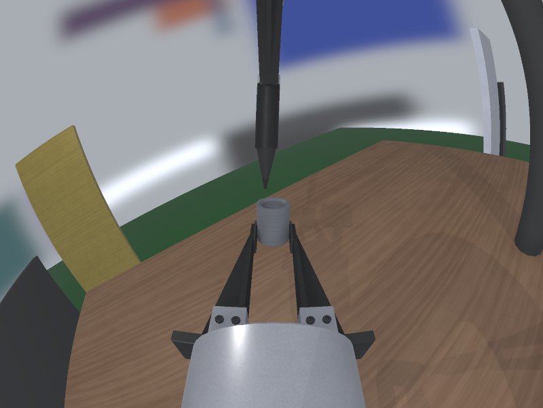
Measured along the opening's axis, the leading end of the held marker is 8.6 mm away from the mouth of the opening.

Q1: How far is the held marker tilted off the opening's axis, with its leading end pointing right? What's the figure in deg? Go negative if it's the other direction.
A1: -2
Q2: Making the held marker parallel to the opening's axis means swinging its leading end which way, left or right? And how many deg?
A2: 2° right
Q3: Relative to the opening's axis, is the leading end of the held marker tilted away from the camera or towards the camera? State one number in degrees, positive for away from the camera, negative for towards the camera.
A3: -10
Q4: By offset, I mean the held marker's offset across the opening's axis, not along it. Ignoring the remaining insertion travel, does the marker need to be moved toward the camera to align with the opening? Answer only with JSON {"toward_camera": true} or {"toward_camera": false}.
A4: {"toward_camera": true}
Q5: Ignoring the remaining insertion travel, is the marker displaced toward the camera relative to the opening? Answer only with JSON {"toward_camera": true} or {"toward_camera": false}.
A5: {"toward_camera": false}
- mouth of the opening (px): [273, 202]
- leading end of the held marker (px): [265, 188]
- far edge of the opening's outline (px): [273, 198]
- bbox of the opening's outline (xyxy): [261, 198, 285, 207]
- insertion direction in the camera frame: [0.00, 0.92, 0.39]
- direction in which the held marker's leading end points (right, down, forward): [-0.03, 0.98, 0.22]
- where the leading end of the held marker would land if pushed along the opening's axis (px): [265, 199]
